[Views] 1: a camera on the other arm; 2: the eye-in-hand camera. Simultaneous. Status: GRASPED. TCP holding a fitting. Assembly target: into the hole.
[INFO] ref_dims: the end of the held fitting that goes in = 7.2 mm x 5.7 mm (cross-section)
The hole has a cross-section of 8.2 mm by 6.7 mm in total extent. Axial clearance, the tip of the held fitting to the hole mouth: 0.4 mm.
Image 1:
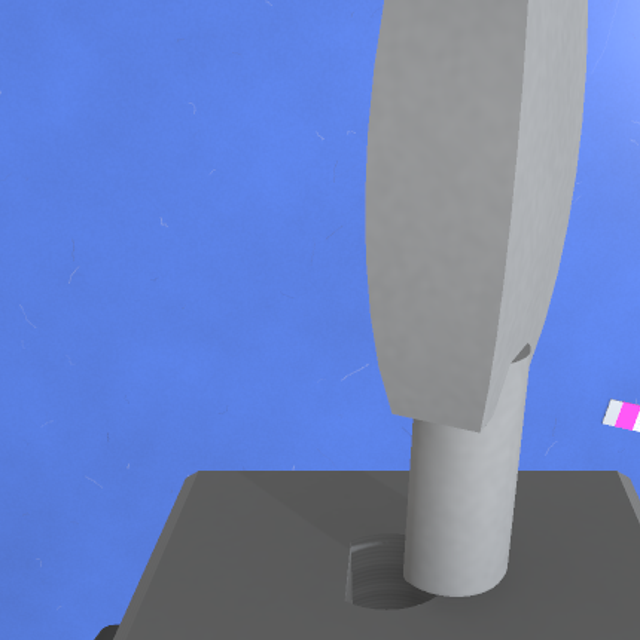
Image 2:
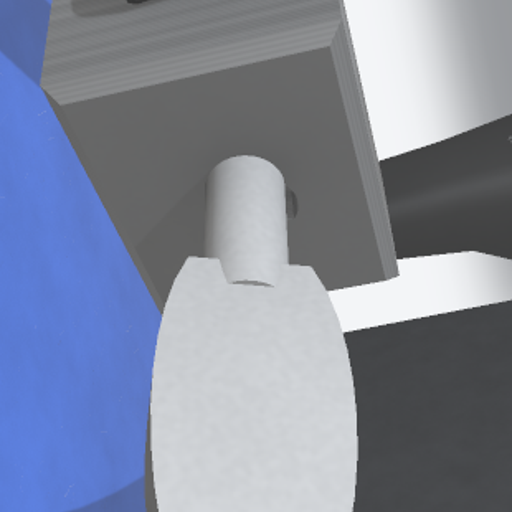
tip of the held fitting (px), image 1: (449, 564)
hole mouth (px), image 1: (388, 569)
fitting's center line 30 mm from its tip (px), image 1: (490, 75)
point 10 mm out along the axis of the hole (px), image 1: (386, 428)
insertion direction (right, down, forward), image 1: [0.00, 0.93, 0.36]
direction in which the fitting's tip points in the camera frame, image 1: [-0.06, 0.94, 0.34]
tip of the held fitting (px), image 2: (245, 183)
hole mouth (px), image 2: (255, 208)
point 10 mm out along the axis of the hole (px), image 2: (260, 291)
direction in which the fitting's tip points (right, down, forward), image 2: [-0.01, -0.71, 0.70]
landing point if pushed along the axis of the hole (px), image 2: (245, 180)
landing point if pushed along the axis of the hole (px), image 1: (449, 569)

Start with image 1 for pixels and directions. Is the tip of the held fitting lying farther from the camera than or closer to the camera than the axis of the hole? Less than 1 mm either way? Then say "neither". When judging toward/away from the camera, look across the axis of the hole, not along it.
neither

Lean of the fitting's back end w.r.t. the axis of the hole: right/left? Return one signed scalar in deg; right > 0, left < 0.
3

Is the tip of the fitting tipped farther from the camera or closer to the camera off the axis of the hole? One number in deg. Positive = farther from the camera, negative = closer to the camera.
-1

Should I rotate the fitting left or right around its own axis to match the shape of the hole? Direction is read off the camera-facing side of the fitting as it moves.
right

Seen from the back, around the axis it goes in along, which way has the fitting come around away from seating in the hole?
Clockwise

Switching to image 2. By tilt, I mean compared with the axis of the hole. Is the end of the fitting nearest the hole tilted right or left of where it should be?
right
